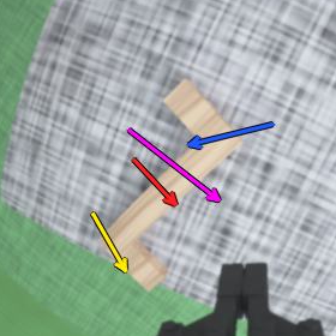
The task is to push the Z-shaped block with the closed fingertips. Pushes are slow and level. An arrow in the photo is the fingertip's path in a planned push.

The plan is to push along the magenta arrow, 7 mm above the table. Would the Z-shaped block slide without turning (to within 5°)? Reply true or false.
false
